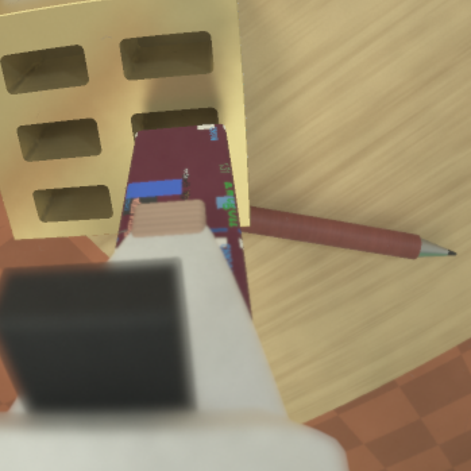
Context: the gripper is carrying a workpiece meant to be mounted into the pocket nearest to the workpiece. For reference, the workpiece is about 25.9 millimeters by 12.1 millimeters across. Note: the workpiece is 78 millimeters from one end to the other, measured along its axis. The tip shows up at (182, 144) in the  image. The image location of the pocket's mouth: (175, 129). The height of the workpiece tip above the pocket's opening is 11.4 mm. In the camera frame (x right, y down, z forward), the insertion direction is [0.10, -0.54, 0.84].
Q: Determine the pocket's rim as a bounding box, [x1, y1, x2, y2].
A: [129, 106, 220, 152]

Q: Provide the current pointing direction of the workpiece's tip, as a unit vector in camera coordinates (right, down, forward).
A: [0.07, -0.56, 0.82]

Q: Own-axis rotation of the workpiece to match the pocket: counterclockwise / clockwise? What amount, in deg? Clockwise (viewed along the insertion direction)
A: 0°

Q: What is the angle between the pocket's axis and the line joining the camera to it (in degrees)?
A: 23

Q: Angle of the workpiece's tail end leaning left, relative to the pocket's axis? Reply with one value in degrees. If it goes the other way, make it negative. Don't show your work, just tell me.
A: -2

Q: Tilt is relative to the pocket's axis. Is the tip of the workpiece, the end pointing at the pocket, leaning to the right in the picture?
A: No

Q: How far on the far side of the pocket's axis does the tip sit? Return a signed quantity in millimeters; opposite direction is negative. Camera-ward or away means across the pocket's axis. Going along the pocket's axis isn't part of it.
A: -0.3

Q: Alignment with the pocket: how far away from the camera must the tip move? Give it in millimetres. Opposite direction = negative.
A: 0.3

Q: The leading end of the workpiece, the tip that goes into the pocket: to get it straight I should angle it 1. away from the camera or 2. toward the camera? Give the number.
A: 1

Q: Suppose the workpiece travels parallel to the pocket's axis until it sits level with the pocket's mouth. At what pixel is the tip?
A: (183, 129)

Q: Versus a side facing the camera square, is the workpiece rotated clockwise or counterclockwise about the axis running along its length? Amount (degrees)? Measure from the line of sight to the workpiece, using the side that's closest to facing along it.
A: 6° counterclockwise

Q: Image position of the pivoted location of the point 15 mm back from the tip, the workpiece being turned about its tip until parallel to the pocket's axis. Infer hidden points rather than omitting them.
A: (180, 167)
